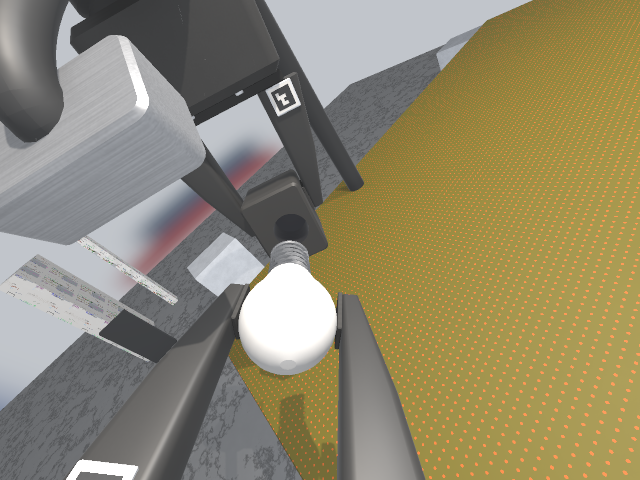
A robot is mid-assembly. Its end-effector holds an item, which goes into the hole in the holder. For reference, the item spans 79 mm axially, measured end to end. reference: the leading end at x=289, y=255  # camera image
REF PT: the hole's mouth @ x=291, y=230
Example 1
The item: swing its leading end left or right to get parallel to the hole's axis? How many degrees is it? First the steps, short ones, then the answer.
Leading end at x=289, y=255
50 mm back along its center line: x=288, y=312
If it were straight, that would be at x=292, y=306
The difference has a component of 4.0 px left
At about 2.0 px/mm, that's 4.0 / 2.0 = 2.0 mm
Its tail end leans asin(2.0 / 50) = 2° that way, so its leading end points right
Answer: Left, 2 deg
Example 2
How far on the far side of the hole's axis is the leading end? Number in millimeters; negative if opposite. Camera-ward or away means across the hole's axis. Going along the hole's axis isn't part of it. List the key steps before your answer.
Leading end at x=289, y=255, hole at x=291, y=230
Gap along the axis ≈ 30.5 mm
Pushed straight in, it lands at x=288, y=235
Its miss has a component of 5.5 px farther from the camera
Scale that way ≈ 1.17 px/mm
Offset = 5.5 / 1.17 = 4.7 mm
Answer: 4.7
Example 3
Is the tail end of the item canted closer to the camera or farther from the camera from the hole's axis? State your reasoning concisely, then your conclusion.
If it were straight, the item would be seen about 30° from end-on
It's seen about 35° from end-on
Its tail end leans 35 - 30 = 5° farther from the camera, so its leading end points closer to the camera
Answer: Farther
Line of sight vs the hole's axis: 25 deg
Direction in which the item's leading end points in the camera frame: [-0.09, -0.51, 0.86]
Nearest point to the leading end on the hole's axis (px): x=292, y=249
